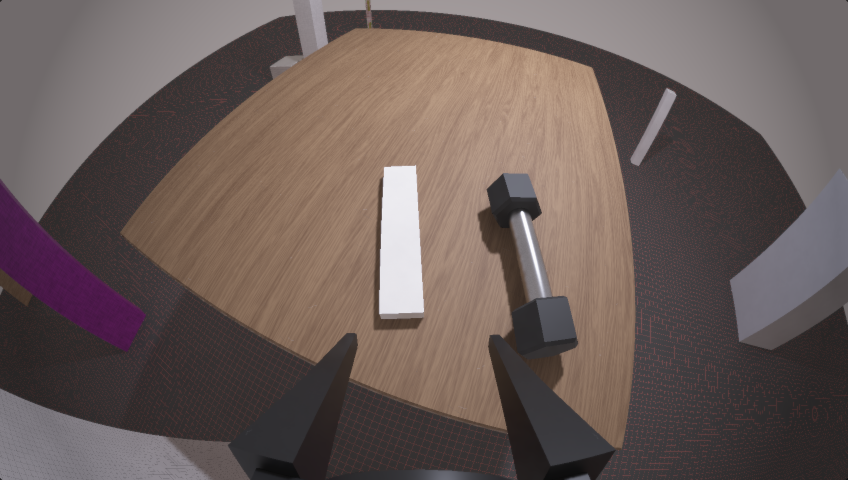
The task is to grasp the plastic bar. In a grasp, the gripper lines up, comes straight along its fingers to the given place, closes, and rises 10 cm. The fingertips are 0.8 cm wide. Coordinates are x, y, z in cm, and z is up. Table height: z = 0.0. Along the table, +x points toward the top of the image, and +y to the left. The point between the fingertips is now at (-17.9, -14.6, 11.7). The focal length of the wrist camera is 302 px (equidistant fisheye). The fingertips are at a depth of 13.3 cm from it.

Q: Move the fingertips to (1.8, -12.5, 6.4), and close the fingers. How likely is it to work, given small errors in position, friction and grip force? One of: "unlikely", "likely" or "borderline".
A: unlikely

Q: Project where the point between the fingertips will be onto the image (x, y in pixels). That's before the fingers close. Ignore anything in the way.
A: (402, 153)

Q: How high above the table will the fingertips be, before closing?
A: 6.4 cm
